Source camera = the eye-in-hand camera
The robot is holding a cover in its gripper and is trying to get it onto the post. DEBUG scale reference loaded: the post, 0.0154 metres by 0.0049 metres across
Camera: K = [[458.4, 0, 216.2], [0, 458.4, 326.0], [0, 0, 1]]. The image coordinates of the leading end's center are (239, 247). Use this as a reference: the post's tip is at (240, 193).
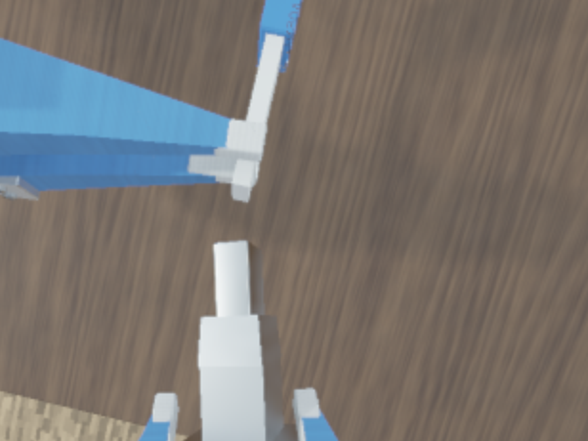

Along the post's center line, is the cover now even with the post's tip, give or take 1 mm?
No
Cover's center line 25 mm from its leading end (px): (242, 326)
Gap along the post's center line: 13.2 mm

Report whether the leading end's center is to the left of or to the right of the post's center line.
Right

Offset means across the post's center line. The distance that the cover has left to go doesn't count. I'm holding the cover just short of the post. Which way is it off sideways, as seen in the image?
Right.

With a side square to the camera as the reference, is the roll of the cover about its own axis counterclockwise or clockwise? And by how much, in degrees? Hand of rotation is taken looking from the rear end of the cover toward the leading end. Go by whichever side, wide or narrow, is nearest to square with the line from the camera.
14.3° counterclockwise
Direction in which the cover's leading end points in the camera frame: [-0.04, -1.00, 0.00]

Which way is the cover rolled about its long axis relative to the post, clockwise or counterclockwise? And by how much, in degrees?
14.9° counterclockwise

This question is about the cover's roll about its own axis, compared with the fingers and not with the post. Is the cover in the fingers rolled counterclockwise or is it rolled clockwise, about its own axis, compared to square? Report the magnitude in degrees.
14.9° counterclockwise
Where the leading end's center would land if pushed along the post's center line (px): (248, 206)

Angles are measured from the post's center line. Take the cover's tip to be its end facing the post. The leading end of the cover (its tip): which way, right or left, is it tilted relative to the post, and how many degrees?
Left, 15.4°

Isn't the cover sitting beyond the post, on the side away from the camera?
Yes

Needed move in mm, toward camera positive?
11.9 mm
